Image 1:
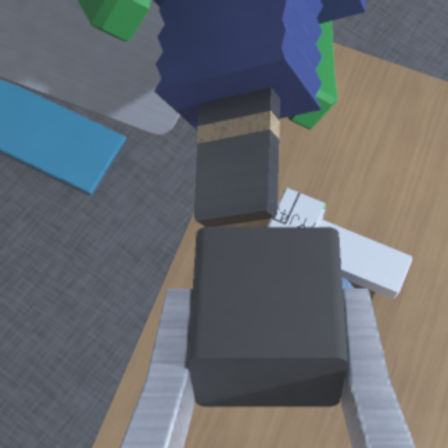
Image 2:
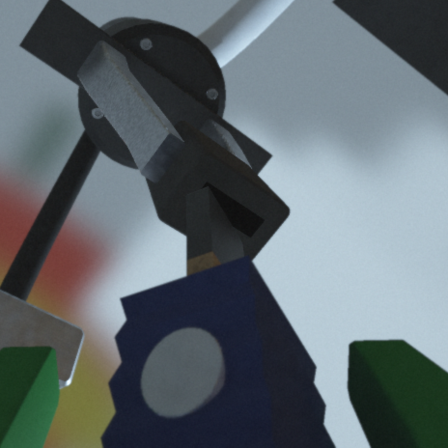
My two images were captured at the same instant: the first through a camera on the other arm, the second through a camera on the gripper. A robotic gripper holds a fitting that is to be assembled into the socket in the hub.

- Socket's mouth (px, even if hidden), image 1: (267, 259)
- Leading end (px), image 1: (235, 219)
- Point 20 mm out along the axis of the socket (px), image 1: (267, 175)
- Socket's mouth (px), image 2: (229, 210)
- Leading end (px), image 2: (215, 218)
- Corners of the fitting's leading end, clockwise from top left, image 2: (187, 194), (208, 186), (240, 239), (221, 246)
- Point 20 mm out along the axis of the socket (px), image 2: (265, 263)
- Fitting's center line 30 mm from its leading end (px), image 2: (228, 381)
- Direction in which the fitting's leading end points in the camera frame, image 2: [0.01, -0.58, 0.82]
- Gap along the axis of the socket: 8.4 mm
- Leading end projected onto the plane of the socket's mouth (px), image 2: (204, 199)
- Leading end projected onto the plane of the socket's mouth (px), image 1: (234, 256)
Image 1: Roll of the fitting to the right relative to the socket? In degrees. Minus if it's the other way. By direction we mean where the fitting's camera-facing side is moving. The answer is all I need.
-24
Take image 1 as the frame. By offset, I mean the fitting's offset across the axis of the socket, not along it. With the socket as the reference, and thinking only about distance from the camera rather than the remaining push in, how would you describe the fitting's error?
Closer to the camera than the target
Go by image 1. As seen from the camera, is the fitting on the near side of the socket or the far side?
near
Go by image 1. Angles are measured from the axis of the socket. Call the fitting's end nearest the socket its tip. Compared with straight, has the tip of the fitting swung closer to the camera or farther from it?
farther
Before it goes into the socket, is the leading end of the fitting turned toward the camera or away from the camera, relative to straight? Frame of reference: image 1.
away
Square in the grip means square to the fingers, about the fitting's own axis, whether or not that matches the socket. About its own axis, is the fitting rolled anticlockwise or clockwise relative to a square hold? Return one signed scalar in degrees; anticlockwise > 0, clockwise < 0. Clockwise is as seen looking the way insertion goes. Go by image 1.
24
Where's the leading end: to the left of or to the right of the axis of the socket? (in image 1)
Left
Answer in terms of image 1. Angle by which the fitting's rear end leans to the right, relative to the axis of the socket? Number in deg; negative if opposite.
1
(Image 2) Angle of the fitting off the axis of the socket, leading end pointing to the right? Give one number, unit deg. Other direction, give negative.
11
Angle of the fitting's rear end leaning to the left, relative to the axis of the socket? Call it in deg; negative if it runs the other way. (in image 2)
11
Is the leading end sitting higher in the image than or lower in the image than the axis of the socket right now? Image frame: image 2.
Higher
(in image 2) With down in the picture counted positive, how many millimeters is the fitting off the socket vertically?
-2.9 mm
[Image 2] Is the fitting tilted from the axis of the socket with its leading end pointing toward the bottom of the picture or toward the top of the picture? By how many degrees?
Up, 16 deg
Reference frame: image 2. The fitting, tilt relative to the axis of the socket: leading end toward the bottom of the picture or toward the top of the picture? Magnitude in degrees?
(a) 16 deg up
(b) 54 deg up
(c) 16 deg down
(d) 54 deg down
a
